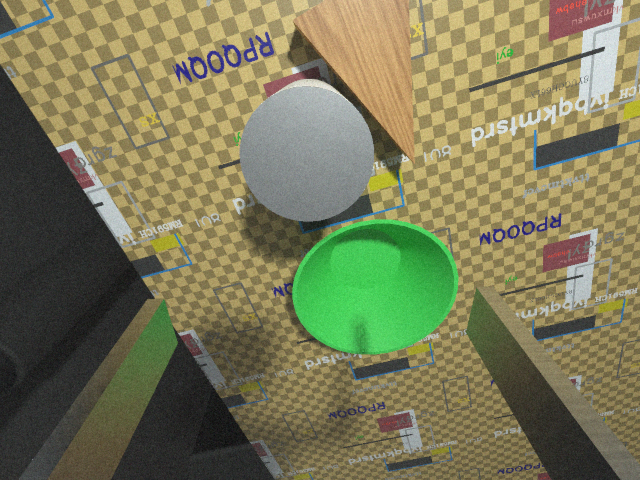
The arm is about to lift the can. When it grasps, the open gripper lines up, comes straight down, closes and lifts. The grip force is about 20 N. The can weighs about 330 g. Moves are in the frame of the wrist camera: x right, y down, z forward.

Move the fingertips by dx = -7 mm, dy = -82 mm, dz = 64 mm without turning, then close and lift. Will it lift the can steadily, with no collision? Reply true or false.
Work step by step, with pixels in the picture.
Open fingertips: (212, 140) and (403, 133)
Their height above the table: 97 mm
Way in: clear.
The fingers overlap it by 25 mm from their tips.
Width at the pads: 65 mm
Once gripped, the pads press on it head-on.
Weight: about 330 g
Center of mass: (308, 137), 6 mm horizontally from the middle of where it's gripped
The pads can hold that.
Answer: true

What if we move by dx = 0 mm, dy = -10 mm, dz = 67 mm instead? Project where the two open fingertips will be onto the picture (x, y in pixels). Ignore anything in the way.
(226, 272) and (414, 265)

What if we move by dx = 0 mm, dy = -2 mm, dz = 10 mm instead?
(184, 307) and (457, 297)

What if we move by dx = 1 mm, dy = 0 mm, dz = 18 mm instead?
(193, 308) and (450, 299)

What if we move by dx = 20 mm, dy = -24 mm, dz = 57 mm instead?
(259, 246) and (458, 239)

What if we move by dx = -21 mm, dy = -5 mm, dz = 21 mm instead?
(146, 293) and (397, 284)

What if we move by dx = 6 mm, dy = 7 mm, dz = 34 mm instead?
(219, 316) and (448, 308)

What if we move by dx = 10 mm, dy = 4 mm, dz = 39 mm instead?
(231, 307) and (453, 299)

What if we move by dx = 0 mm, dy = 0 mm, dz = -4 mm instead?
(167, 321) and (474, 310)
